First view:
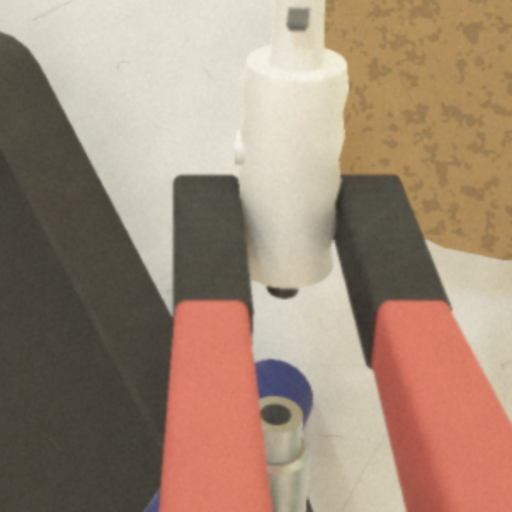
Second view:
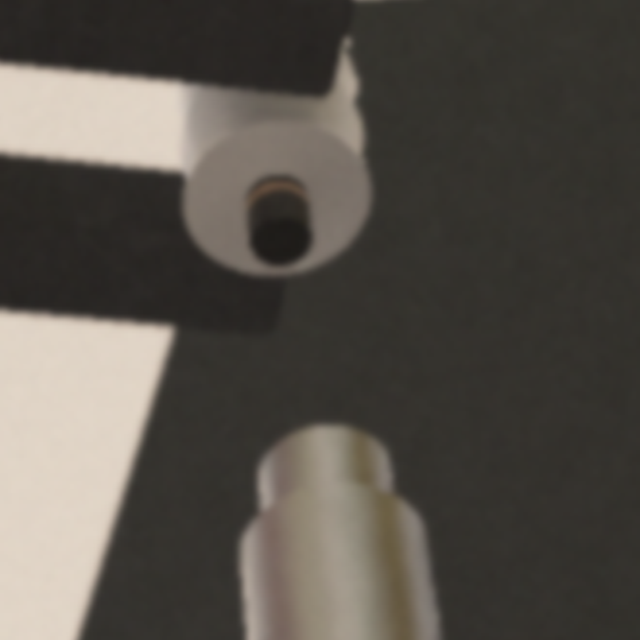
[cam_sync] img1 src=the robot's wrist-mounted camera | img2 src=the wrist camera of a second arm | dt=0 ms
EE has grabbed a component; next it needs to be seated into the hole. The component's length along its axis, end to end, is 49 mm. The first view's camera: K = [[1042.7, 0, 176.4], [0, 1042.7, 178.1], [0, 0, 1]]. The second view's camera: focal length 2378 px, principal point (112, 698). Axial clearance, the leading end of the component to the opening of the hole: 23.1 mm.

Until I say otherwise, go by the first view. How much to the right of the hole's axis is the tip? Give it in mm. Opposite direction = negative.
0.0

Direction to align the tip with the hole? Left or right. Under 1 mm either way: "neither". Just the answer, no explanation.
neither

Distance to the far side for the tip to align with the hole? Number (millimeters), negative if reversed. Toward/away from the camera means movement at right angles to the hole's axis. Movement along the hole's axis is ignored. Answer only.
1.1

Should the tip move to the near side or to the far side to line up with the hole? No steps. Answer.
far side

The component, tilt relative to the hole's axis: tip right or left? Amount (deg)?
0°
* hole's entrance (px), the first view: (275, 414)
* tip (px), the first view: (282, 290)
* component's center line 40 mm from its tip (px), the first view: (299, 12)
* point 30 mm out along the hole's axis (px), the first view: (285, 243)
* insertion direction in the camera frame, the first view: [0.00, 0.88, 0.48]
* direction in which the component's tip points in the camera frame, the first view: [0.00, 0.88, 0.48]
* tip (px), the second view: (281, 242)
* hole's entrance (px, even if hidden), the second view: (324, 474)
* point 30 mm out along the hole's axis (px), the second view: (290, 181)
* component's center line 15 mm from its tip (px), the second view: (267, 114)
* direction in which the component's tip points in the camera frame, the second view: [0.02, 0.75, -0.66]
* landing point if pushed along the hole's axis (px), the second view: (306, 475)
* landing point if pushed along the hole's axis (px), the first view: (275, 419)

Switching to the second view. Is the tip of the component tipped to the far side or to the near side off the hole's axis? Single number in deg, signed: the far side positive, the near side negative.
0
